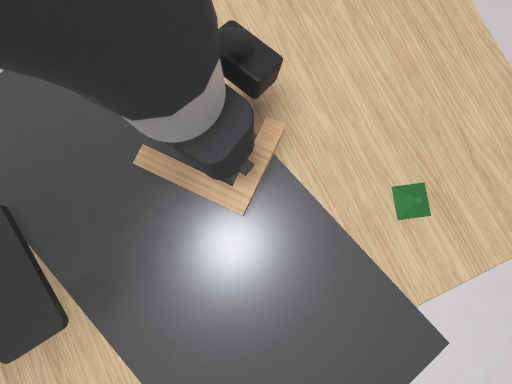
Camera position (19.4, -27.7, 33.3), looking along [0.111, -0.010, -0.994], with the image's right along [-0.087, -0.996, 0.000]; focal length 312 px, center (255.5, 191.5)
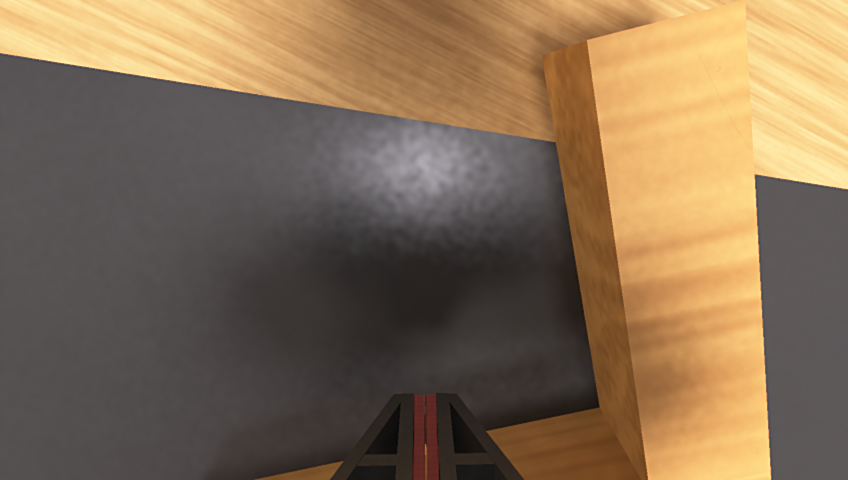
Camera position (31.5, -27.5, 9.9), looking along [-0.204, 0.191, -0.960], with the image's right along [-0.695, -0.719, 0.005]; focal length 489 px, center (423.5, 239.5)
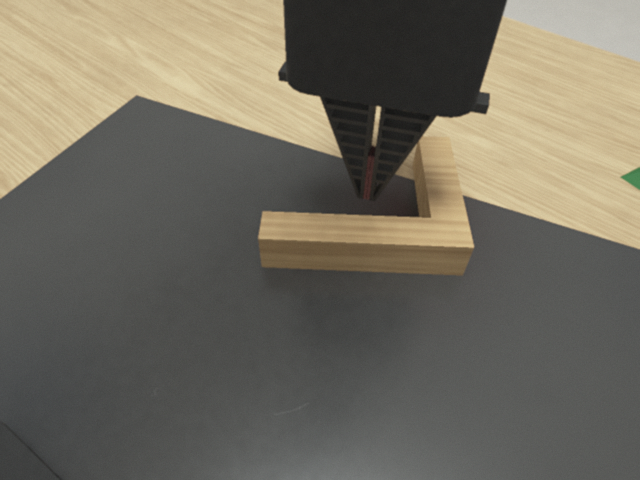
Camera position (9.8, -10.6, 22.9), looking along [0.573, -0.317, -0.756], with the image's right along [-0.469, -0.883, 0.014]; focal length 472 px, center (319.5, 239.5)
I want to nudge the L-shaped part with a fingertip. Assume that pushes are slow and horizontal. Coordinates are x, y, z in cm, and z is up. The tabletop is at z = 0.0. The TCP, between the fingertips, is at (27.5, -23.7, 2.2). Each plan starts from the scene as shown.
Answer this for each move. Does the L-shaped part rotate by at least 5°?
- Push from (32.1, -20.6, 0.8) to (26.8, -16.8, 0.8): Yes
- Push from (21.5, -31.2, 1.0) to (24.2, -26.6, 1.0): No
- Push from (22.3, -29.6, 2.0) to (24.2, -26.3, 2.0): No
